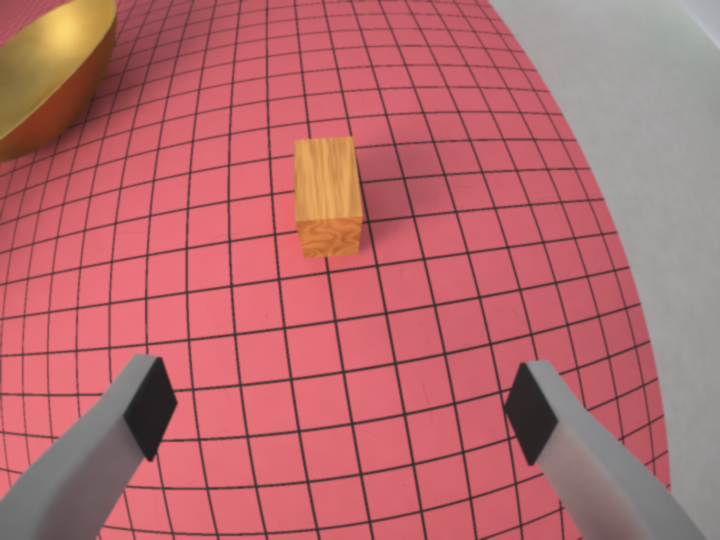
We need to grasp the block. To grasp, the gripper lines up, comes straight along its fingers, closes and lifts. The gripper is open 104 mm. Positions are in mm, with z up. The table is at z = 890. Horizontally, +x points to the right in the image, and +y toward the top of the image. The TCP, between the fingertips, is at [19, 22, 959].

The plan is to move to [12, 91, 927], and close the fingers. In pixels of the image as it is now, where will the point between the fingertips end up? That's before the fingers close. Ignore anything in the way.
[324, 221]

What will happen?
It's held firmly, and lifts cleanly.

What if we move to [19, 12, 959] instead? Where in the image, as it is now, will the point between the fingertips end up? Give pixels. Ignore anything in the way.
[340, 426]

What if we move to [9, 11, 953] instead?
[305, 428]

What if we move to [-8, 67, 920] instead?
[277, 280]

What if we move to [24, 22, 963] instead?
[358, 391]

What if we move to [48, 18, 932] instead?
[420, 403]

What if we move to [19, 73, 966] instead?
[343, 218]

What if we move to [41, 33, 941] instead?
[403, 359]
